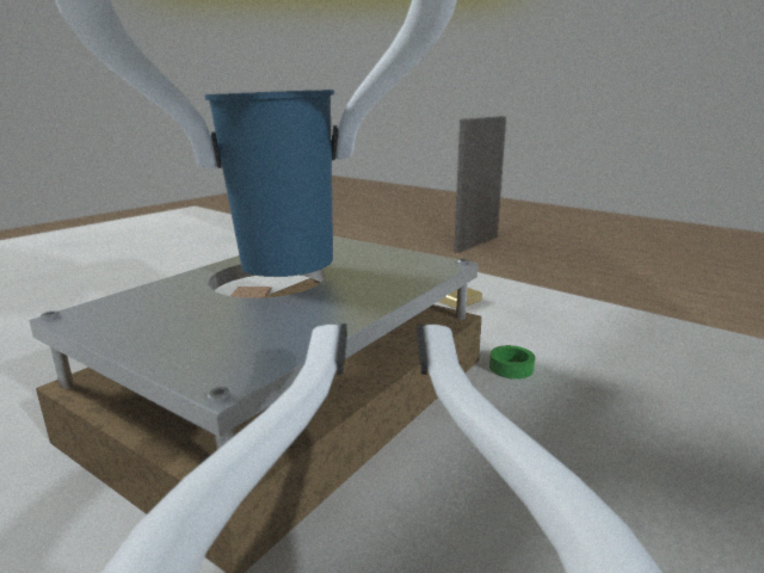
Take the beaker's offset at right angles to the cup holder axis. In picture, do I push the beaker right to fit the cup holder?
No
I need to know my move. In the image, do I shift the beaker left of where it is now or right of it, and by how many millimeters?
Left of it, 9.6 mm
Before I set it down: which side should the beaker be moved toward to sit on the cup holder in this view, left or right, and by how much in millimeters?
Left, 9.6 millimeters
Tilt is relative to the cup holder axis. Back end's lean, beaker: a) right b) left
b
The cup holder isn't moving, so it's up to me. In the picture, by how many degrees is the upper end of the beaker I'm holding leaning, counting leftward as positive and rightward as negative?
2°
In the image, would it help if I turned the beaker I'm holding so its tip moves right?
No
